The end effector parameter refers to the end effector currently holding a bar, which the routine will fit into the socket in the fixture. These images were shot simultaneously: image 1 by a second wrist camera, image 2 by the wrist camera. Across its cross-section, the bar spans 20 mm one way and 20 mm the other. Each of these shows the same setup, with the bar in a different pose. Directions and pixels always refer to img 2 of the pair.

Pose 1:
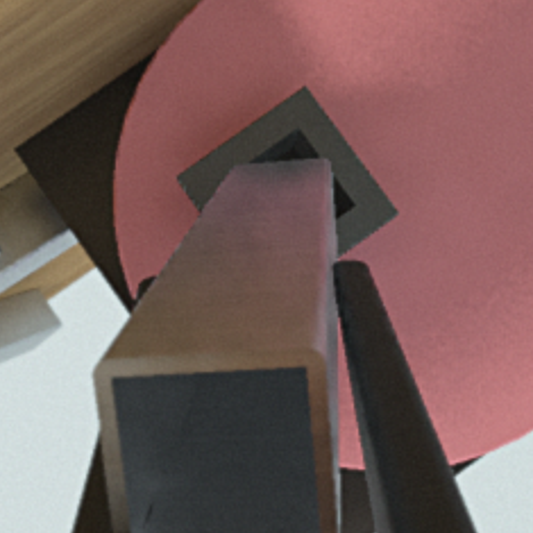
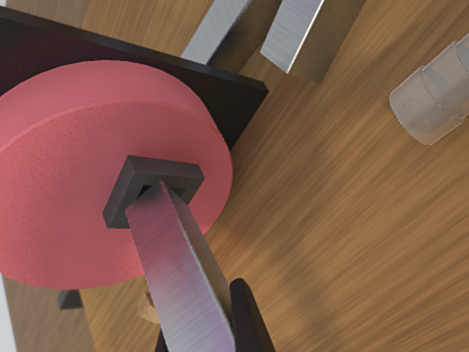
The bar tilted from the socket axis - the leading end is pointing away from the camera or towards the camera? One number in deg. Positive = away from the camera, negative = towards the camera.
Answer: 20

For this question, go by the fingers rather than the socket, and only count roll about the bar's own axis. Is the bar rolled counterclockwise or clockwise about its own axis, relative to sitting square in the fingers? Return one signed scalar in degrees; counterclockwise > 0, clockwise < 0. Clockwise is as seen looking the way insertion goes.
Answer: 1

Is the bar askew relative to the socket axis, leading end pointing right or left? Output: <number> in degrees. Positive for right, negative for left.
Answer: 0

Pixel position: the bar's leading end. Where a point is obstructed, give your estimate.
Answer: (157, 210)

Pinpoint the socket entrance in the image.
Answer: (155, 204)

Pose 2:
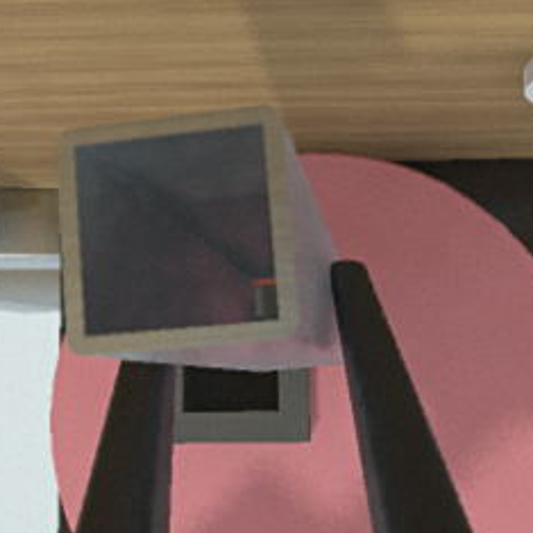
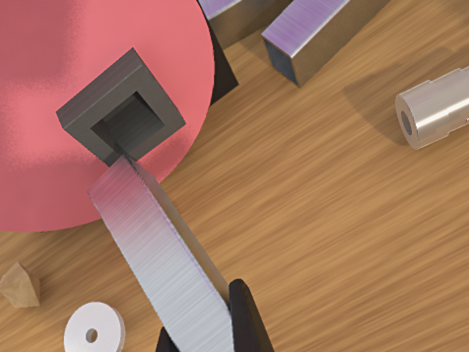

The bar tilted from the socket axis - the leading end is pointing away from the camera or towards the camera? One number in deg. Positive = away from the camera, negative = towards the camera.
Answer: 3

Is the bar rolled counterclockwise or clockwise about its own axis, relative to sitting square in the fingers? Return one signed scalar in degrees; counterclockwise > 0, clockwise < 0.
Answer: 0

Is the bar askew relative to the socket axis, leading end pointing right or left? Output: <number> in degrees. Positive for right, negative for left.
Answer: -6

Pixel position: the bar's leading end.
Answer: (121, 184)

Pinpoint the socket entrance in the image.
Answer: (129, 126)

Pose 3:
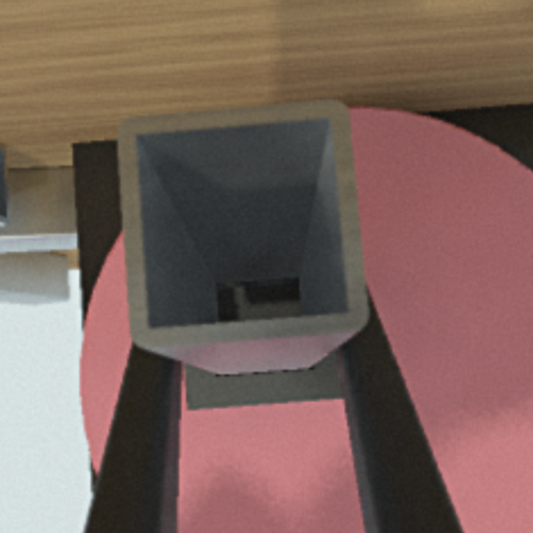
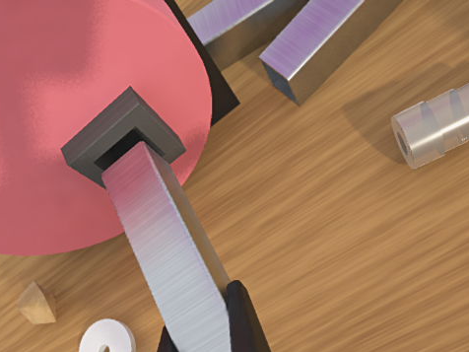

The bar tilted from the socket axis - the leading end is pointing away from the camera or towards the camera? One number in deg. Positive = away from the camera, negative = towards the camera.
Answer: 0

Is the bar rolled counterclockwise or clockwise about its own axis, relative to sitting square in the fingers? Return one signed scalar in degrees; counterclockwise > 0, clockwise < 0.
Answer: 0

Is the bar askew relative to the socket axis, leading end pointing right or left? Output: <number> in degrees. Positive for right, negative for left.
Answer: 0

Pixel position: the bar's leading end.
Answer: (136, 170)

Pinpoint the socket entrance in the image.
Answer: (130, 158)

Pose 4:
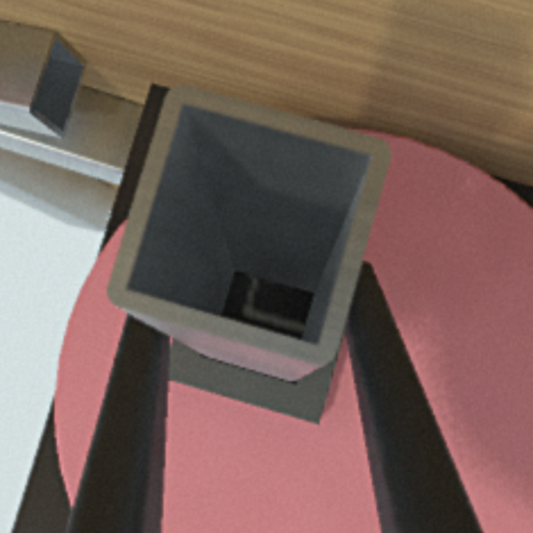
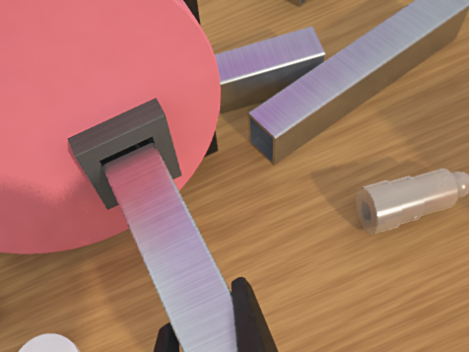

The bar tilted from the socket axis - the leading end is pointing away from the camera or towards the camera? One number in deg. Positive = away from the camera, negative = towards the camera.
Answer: 0

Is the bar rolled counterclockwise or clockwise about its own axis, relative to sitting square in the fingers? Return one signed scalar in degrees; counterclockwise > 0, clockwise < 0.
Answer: -21

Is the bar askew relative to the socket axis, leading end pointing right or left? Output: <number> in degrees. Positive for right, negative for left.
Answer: 0

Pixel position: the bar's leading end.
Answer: (135, 171)

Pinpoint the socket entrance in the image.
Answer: (133, 167)

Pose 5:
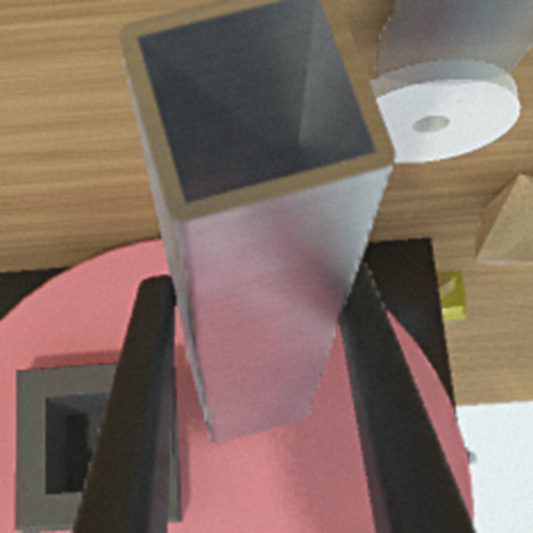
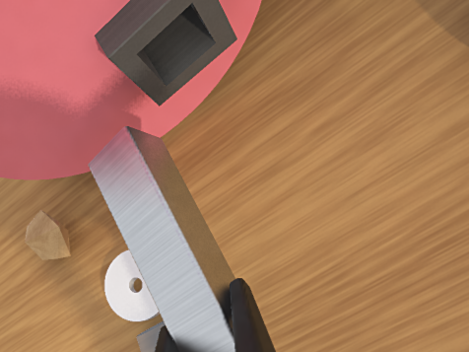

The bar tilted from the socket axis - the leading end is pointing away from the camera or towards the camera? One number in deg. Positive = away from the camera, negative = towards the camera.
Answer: 0

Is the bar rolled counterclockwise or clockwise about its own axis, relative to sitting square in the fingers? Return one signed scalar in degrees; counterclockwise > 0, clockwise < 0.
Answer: 12

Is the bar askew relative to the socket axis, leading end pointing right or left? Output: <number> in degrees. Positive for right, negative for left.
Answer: 3

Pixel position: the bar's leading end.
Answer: (125, 152)

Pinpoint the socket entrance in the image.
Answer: (178, 48)
